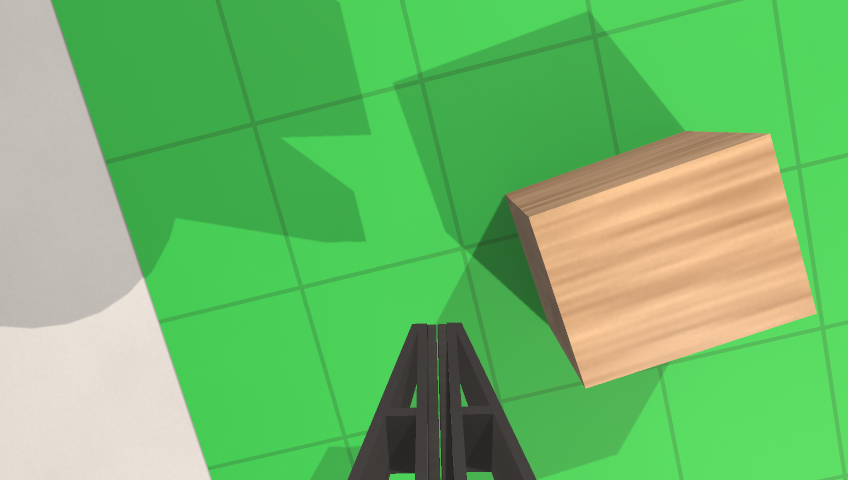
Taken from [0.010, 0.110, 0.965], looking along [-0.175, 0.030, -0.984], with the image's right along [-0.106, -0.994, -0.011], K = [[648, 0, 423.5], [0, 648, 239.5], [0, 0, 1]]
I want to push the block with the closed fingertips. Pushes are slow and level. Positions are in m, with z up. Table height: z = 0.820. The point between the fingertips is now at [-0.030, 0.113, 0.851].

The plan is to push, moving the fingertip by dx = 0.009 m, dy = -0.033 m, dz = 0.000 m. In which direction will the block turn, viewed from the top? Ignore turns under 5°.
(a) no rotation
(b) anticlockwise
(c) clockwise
a

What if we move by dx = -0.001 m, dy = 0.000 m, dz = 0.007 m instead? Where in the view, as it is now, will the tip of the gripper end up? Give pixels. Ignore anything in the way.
[438, 363]
